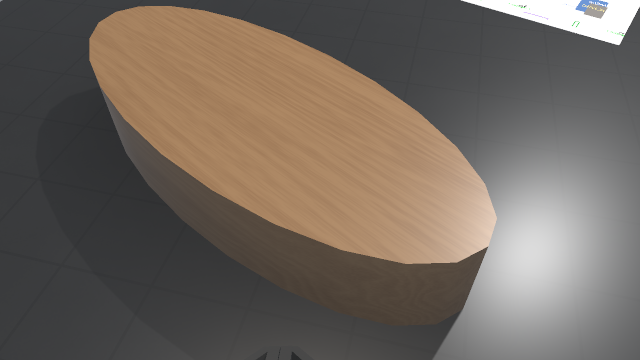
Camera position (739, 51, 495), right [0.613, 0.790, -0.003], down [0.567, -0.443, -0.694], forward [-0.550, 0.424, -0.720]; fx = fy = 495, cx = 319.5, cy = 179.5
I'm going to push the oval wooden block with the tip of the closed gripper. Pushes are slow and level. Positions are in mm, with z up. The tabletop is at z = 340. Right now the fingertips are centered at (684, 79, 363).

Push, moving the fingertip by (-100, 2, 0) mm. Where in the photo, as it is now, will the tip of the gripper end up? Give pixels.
(139, 154)

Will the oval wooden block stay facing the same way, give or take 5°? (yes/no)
yes

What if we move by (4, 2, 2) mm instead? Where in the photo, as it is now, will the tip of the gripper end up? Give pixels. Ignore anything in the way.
(293, 357)

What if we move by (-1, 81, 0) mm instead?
(471, 214)

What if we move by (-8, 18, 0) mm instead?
(314, 298)

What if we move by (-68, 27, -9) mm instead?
(240, 189)
